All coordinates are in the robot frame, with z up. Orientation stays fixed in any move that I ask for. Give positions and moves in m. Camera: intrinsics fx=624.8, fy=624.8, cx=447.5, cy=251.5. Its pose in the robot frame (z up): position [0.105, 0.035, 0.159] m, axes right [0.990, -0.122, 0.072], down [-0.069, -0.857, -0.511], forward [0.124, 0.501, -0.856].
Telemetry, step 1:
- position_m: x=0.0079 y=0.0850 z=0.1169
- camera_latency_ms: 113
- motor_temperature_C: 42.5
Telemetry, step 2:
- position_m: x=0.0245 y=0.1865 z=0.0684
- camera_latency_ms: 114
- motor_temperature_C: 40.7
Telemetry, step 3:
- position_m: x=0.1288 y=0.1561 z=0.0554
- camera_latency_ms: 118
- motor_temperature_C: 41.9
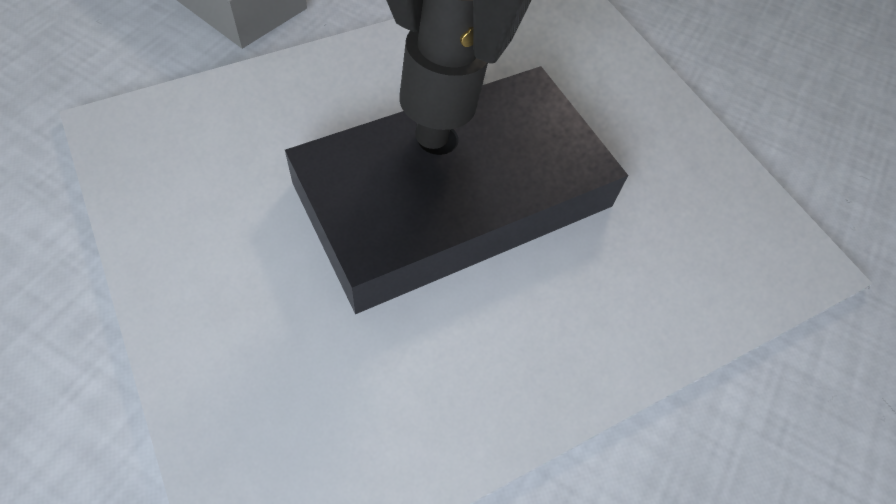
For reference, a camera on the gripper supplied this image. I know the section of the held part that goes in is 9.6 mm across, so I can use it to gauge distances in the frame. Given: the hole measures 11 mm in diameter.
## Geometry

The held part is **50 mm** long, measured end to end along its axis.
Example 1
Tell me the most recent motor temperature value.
41.9 C
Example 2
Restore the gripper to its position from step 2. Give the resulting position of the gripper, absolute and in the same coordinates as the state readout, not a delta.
x=0.0245 y=0.1865 z=0.0684
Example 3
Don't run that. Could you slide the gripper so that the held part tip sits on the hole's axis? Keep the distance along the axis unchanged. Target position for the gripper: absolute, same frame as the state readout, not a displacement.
x=0.1307 y=0.1558 z=0.0554
